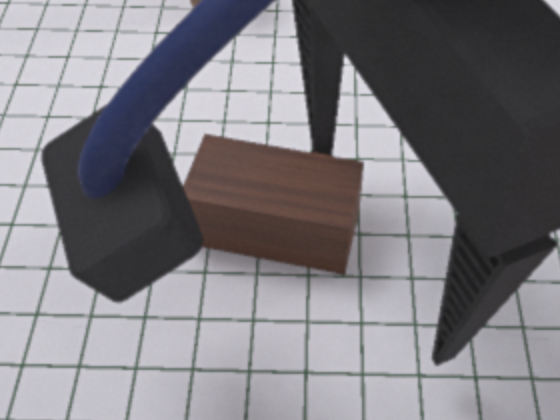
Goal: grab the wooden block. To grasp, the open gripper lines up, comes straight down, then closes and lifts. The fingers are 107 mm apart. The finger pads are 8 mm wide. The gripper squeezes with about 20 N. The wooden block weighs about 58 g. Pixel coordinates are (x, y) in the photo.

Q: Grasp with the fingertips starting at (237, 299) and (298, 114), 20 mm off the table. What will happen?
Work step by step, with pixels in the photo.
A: Way in: clear.
The fingers overlap it by 14 mm from their tips.
Width at the pads: 37 mm
Once gripped, the pads press on it head-on.
Weight: about 58 g
Center of mass: (273, 203), 2 mm horizontally from the middle of where it's gripped
The pads can hold that.
Answer: It's held firmly, and lifts cleanly.
